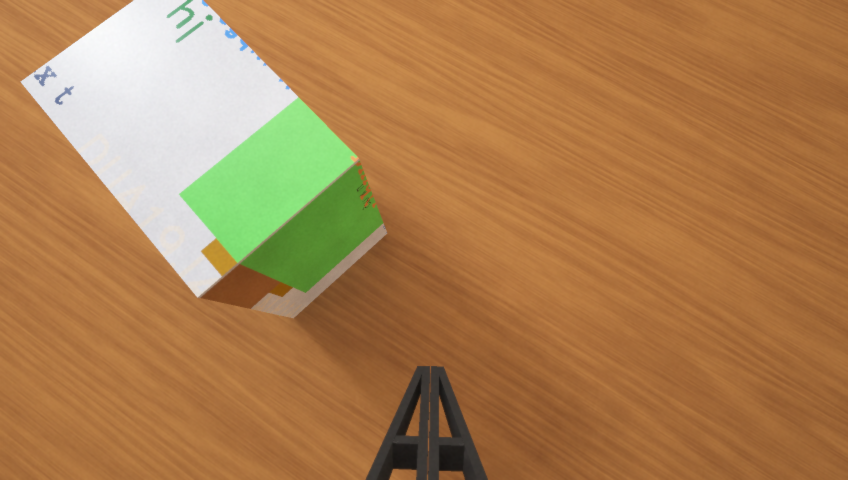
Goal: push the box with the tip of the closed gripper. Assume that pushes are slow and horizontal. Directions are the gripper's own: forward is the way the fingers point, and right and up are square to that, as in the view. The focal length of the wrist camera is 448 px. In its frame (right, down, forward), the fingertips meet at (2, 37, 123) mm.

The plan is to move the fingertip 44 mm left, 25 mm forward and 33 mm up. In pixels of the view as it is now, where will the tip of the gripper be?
(285, 223)

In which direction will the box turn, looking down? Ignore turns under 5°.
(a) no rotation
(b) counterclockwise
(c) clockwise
a

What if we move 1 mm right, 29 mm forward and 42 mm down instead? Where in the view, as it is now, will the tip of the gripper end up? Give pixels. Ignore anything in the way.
(432, 412)

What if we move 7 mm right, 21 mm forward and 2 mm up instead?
(454, 324)

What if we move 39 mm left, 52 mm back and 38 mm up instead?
(146, 400)

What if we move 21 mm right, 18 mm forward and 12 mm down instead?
(495, 370)

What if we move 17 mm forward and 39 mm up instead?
(434, 219)

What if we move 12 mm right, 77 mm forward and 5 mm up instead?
(462, 244)

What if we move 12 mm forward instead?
(431, 347)
